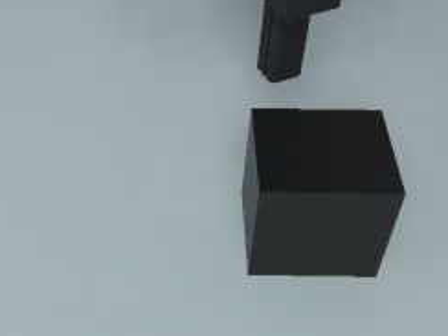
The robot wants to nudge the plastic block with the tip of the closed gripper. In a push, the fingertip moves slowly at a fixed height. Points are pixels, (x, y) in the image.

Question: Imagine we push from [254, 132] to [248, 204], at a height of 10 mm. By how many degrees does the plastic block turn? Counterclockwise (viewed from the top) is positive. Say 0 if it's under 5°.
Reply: 41
